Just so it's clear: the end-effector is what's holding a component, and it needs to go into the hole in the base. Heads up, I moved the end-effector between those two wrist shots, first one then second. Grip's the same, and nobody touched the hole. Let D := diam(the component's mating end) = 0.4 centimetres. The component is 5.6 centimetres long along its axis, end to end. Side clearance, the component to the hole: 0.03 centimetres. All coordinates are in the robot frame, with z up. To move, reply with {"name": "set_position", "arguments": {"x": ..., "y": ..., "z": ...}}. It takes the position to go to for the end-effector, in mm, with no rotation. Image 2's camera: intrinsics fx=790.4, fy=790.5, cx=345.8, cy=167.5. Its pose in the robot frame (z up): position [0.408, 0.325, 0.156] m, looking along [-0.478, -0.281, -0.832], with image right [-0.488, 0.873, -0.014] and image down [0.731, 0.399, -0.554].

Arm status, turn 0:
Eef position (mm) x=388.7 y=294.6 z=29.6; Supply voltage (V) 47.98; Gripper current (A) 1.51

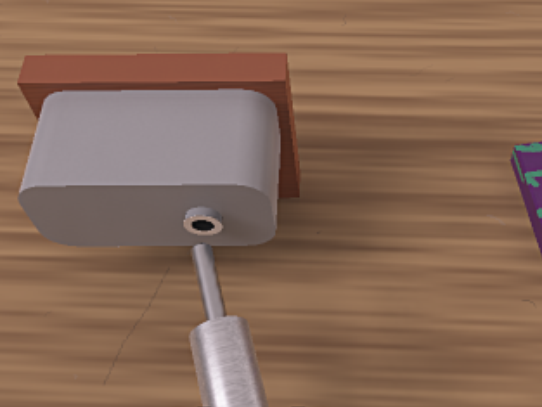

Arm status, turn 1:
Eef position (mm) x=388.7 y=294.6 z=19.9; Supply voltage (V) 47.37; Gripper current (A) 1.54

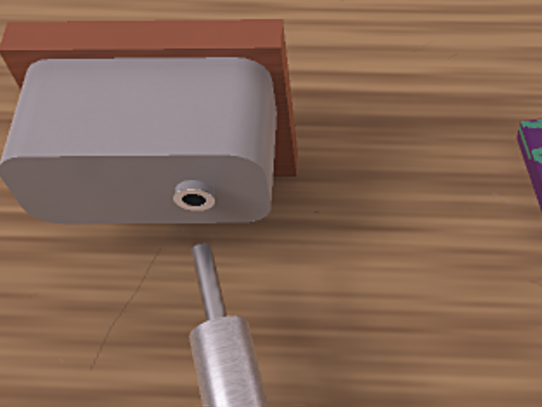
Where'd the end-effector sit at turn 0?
x=388.7 y=294.6 z=29.6

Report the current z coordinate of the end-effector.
19.9

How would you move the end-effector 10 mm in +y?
{"name": "set_position", "arguments": {"x": 388.7, "y": 304.6, "z": 19.9}}
